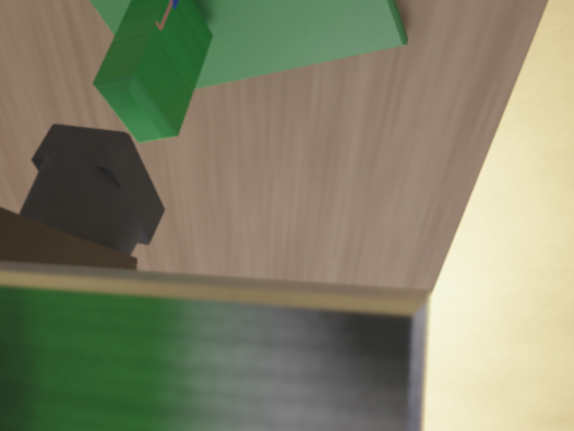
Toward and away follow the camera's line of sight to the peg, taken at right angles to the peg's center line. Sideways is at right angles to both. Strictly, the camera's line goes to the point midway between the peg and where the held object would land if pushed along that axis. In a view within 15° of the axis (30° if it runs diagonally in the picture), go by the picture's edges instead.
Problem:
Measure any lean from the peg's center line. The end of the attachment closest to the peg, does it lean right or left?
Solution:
It leans right.
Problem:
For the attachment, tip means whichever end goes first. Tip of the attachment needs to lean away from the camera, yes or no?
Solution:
Yes
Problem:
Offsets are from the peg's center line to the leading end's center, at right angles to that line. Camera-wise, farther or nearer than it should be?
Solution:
Farther
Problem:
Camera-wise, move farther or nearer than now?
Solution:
Nearer
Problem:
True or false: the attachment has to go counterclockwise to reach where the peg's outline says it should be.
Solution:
True.
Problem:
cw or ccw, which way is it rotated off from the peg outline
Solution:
cw
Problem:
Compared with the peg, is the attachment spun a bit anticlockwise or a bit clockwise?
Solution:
clockwise
